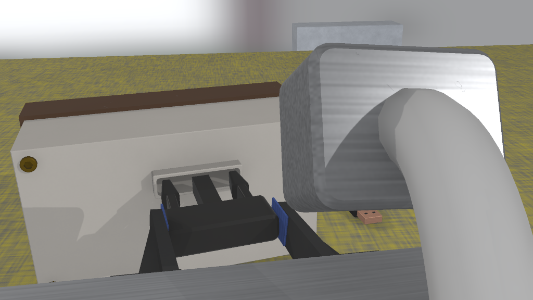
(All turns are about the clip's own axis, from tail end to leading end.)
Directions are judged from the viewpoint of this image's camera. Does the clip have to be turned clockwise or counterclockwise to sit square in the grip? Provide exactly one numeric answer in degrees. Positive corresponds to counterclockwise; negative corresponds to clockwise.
-6
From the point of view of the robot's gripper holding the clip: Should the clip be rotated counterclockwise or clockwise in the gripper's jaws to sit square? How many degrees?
6 deg clockwise
